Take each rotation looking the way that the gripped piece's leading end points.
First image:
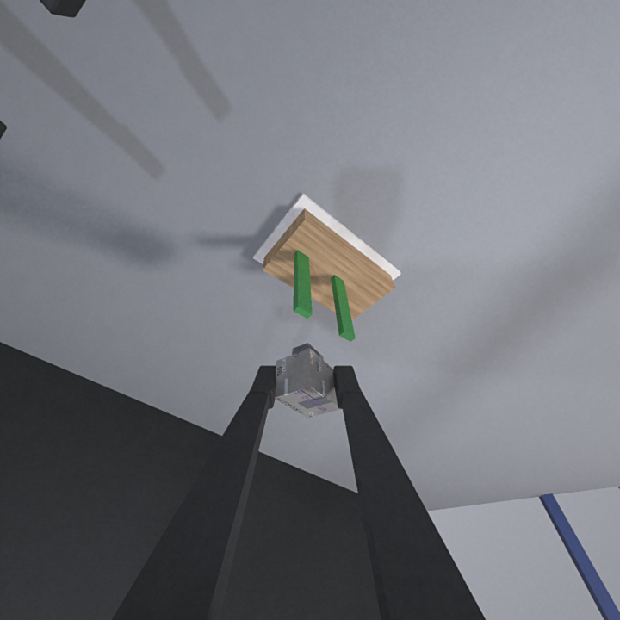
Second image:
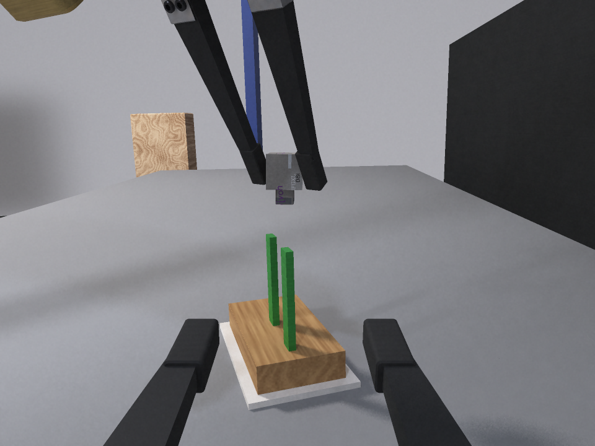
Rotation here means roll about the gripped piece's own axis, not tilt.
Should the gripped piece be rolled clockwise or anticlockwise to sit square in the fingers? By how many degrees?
Clockwise, 32°

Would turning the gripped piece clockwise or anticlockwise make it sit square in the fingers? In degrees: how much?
Clockwise, 32°
